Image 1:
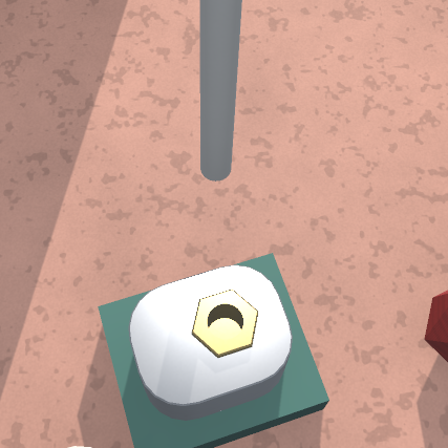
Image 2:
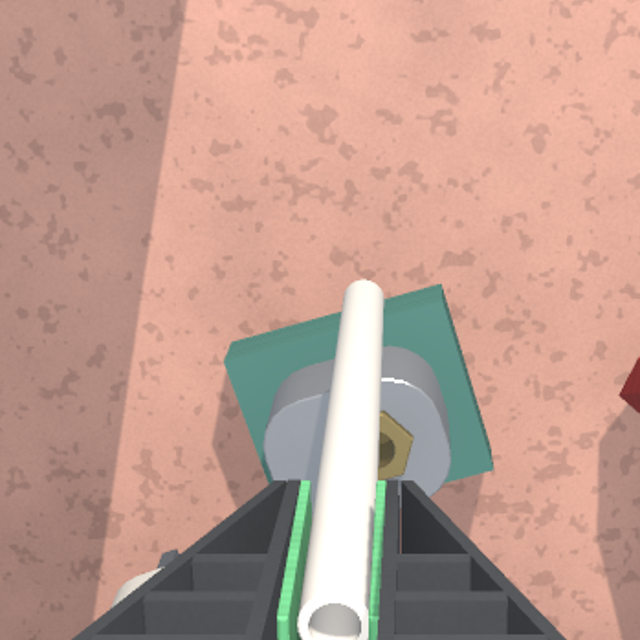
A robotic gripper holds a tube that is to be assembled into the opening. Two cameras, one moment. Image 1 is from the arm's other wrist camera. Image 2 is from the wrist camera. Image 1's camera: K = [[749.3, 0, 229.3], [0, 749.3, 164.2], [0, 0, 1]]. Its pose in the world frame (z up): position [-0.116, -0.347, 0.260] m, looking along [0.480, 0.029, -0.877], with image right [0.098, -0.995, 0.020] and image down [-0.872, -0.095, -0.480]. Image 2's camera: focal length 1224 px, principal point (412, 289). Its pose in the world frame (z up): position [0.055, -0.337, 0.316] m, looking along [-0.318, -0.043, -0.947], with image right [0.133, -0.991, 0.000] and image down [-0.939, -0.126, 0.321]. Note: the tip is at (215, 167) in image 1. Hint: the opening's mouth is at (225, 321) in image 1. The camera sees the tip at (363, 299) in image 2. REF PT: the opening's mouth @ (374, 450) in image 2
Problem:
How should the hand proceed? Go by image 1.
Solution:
Move the tube 3 mm right and 38 mm toward the camera. Then guide it straight in.
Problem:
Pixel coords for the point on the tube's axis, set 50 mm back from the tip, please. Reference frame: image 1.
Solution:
(219, 43)
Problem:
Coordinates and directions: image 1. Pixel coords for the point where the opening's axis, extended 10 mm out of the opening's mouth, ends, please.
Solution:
(226, 308)
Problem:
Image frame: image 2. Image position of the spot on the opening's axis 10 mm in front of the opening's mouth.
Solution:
(372, 471)
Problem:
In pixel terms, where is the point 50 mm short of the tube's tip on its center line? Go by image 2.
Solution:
(355, 394)
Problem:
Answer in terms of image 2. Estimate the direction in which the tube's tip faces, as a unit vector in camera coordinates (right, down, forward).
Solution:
[-0.01, -0.29, 0.96]
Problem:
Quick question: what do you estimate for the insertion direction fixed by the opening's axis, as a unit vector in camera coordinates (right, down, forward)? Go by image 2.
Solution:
[0.00, -0.32, 0.95]
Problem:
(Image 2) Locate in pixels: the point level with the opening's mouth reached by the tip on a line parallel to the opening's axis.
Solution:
(365, 282)
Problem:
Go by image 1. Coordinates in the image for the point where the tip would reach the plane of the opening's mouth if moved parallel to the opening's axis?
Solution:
(215, 185)
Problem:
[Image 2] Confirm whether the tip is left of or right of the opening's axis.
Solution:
Left
